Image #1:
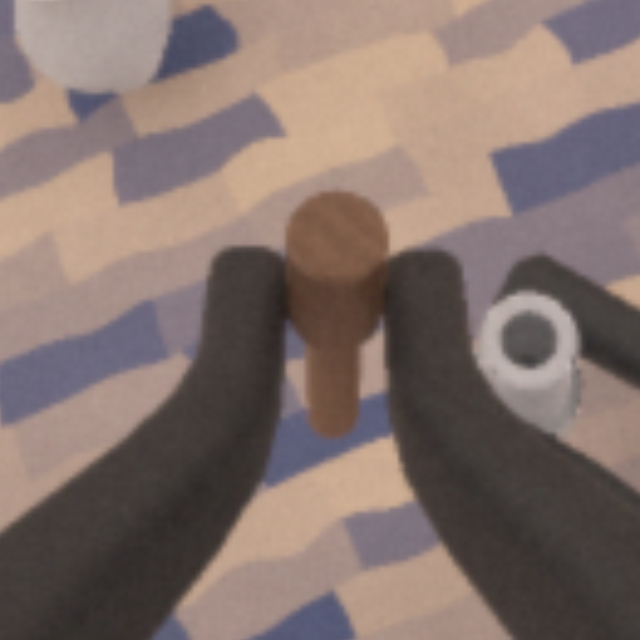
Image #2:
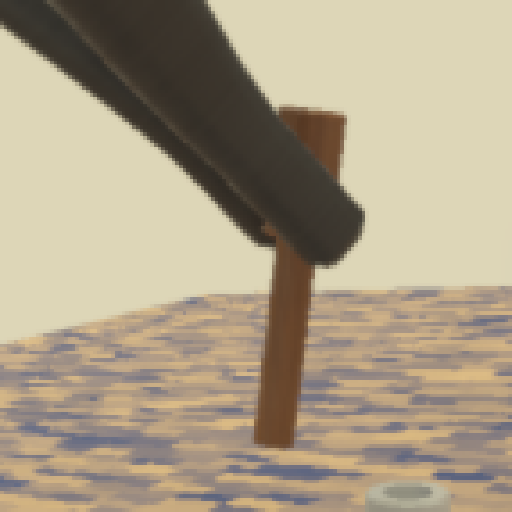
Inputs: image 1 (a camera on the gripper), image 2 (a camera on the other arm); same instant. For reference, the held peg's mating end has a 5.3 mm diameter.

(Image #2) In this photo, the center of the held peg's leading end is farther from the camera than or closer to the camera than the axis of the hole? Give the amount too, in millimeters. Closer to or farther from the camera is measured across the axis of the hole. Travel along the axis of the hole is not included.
Farther, 15 mm
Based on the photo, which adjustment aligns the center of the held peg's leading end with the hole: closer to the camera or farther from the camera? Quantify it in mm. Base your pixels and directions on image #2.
Closer, 15 mm
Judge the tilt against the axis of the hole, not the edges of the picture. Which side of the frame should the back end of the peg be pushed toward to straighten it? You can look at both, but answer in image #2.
Left
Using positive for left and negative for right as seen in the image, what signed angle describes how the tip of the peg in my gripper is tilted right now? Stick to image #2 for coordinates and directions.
8°
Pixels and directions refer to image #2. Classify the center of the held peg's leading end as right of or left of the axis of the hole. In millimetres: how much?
Left, 17 mm
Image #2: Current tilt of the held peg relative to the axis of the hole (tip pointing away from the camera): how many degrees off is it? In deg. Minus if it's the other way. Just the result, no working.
0
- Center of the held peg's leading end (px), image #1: (332, 413)
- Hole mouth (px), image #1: (529, 339)
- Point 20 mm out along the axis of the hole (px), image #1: (536, 282)
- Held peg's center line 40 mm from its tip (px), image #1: (336, 246)
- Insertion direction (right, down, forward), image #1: [0.05, 0.44, 0.90]
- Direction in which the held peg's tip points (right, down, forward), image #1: [-0.01, 0.54, 0.84]
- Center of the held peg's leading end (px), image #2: (273, 442)
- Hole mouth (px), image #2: (407, 491)
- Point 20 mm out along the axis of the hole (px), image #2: (407, 325)
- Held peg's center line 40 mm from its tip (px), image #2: (310, 128)
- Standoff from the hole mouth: 3 mm
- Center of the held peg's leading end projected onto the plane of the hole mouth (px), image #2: (273, 462)
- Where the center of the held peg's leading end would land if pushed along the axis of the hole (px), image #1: (334, 419)
